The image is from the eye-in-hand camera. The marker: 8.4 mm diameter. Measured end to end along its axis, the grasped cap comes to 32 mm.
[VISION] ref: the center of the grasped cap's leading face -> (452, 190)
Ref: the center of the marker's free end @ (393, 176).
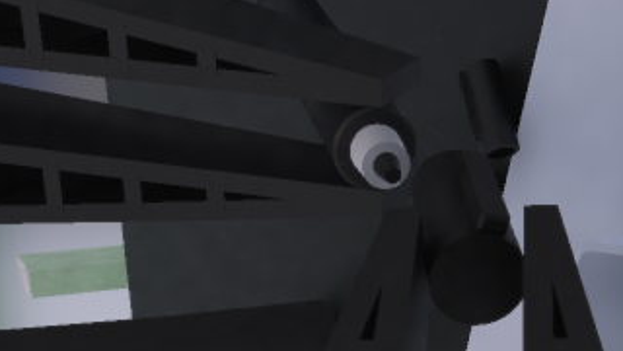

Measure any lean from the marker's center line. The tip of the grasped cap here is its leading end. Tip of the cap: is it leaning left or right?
Right.
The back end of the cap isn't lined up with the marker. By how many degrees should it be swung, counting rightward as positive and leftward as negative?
+8°
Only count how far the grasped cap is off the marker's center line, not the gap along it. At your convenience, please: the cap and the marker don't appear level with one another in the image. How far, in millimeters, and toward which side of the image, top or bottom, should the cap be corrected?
Toward the top, 2.2 mm
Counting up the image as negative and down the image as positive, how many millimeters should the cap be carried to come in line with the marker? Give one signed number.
-2.2 mm
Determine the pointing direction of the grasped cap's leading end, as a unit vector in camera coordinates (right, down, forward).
[-0.11, -0.49, 0.87]
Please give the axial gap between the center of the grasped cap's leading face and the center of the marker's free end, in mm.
2.2 mm
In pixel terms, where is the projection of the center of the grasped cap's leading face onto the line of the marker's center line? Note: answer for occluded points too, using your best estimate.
(396, 181)
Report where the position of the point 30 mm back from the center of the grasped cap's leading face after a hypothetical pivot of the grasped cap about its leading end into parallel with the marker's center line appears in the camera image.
(510, 268)
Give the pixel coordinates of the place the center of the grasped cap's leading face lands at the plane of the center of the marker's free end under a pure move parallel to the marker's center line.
(448, 185)
